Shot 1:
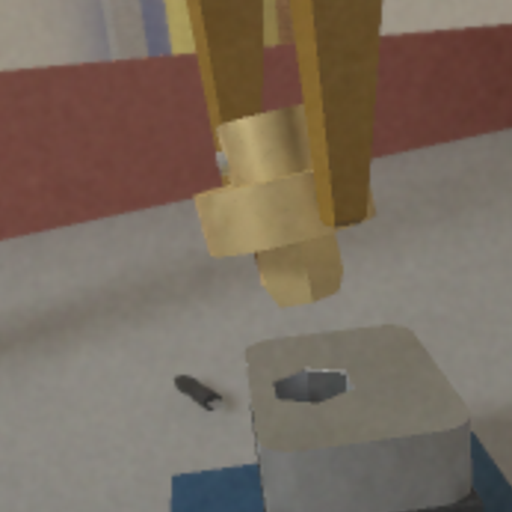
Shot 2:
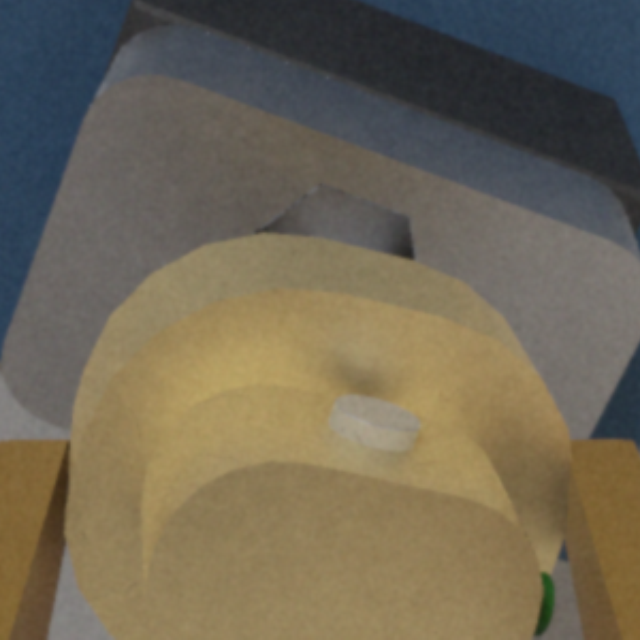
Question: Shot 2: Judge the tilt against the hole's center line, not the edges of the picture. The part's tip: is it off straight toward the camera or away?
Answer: Away, by 5°.
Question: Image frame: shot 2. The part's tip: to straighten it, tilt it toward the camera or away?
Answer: Toward, by 5°.
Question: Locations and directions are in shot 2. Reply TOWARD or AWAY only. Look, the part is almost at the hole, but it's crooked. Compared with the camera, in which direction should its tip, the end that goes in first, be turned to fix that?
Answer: TOWARD
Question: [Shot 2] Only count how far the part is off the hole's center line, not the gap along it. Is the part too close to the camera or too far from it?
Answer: Too close
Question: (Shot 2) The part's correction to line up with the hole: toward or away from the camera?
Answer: Away
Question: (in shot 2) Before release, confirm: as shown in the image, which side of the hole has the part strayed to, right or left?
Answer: Left
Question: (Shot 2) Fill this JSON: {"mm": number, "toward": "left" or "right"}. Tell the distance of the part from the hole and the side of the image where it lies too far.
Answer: {"mm": 5.2, "toward": "left"}
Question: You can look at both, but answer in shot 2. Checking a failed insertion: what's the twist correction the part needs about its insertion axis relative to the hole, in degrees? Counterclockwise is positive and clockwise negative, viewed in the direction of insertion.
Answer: -4°
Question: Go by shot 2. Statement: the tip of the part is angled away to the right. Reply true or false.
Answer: false
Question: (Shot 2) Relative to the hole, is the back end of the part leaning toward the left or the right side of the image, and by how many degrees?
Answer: Toward the right side, 9 degrees
